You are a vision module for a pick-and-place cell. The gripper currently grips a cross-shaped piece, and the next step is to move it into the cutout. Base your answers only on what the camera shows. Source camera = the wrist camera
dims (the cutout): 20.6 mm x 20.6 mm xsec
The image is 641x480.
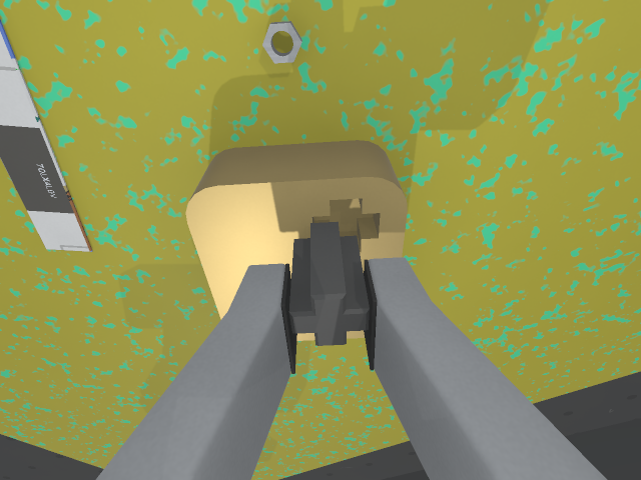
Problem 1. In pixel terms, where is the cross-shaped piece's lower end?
(325, 245)
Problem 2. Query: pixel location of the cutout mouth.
(346, 227)
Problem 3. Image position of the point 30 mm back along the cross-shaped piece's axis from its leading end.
(329, 323)
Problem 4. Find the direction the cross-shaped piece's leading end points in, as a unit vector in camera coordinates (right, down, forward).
[-0.01, -0.61, 0.79]
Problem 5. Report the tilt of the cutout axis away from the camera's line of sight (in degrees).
36°
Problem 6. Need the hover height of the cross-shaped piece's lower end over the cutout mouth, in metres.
0.003 m
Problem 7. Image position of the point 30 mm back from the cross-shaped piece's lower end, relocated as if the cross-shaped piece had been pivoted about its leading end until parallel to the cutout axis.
(329, 322)
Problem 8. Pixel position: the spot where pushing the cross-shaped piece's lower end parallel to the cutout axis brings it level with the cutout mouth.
(325, 239)
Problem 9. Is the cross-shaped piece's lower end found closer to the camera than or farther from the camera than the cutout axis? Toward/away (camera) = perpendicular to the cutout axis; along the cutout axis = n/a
farther
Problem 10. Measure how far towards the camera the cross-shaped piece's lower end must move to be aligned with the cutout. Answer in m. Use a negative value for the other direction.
0.004
